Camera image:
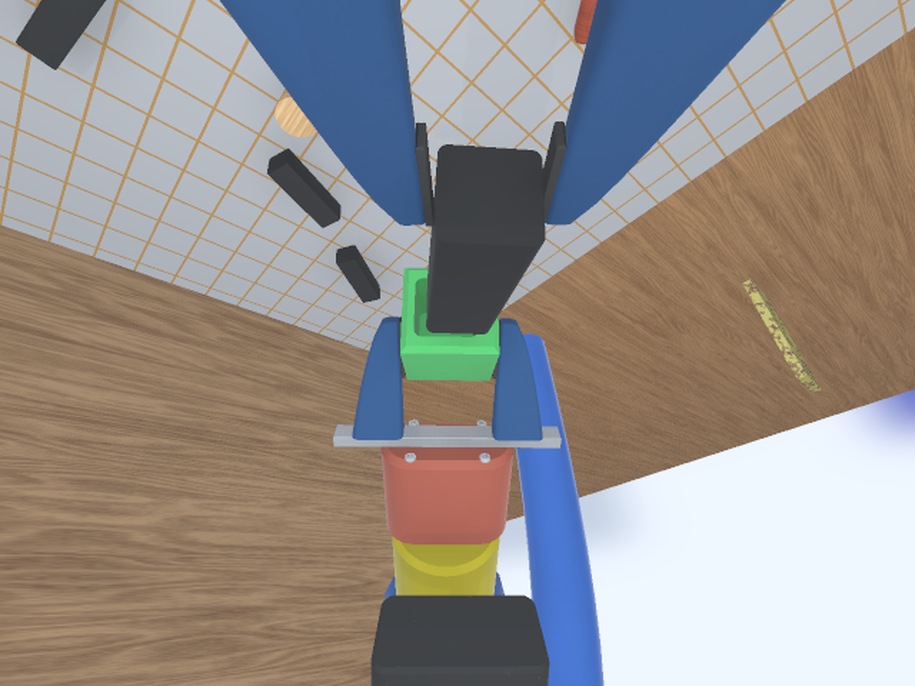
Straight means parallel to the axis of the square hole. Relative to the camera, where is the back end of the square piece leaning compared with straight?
Toward the camera
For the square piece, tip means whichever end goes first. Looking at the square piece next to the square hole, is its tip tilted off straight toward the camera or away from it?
Its tip is tilted off away from the camera.
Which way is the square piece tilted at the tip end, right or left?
Left
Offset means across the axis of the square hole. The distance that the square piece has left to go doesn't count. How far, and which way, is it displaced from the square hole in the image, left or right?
5 mm right
